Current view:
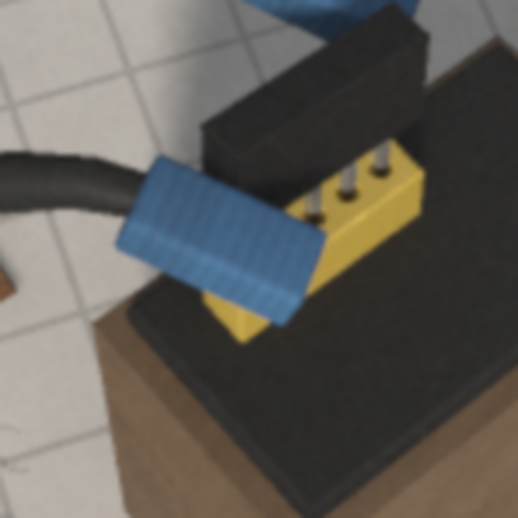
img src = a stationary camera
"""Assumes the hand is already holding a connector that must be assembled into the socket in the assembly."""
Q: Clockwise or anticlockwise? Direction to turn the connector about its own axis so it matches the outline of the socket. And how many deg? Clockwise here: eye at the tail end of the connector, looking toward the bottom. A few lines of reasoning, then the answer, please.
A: Across its bottom, its midline runs from (236, 259) to (387, 156)
Matched to the socket, that would run from (236, 258) to (387, 157)
So it's rolled about 0°
Answer: 0°
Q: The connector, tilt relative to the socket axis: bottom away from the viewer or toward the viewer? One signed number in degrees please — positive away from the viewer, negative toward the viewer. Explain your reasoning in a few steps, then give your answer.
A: Bottom at (313, 207)
20 mm back along its center line: (316, 98)
If it were straight, that would be at (314, 113)
The difference has a component of 15.6 px away from the viewer
At about 8.02 px/mm, that's 15.6 / 8.02 = 1.9 mm
Its tail end leans asin(1.9 / 20) = 5° that way, so its bottom points toward the viewer
Answer: -5
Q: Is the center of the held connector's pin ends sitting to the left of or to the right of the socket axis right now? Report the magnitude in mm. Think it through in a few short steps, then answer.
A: Bottom at (313, 207), socket at (314, 215)
Gap along the axis ≈ 6.4 mm
Pushed straight in, it lands at (312, 234)
Its miss has a component of 0.9 px to the left
Scale that way ≈ 8.65 px/mm
Offset = 0.9 / 8.65 = 0.1 mm
Answer: 0.1 mm left
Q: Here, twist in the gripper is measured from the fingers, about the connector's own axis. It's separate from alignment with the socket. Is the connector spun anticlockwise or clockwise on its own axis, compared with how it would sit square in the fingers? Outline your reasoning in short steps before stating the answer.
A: Across its bottom, its midline runs from (236, 259) to (387, 156)
Square in the fingers, that would run from (280, 284) to (344, 133)
So it's rolled about 31° clockwise
Answer: Clockwise
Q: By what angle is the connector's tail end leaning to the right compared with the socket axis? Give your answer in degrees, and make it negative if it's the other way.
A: 1
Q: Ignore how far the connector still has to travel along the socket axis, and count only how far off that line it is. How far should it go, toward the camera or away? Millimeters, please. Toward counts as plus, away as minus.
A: -2.6 mm
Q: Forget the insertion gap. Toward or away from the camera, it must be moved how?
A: Away from the camera
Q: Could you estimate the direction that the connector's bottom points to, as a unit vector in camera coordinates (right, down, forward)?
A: [-0.06, 0.58, 0.81]
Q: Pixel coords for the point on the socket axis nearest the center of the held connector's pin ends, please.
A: (314, 187)
